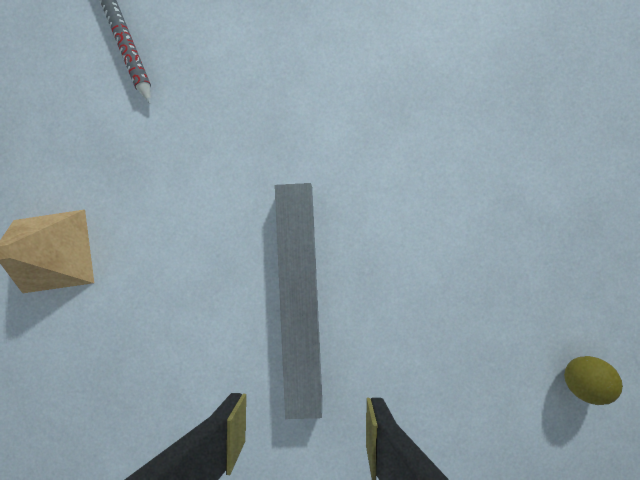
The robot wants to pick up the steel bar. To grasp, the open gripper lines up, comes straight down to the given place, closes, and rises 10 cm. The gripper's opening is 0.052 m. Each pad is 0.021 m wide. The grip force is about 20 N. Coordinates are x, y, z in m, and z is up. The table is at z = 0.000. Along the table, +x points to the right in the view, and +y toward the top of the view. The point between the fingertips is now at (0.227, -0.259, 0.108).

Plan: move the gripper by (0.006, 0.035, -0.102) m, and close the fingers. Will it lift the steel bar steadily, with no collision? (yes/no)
no

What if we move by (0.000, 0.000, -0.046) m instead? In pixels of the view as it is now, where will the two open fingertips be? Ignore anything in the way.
(266, 376) and (357, 379)
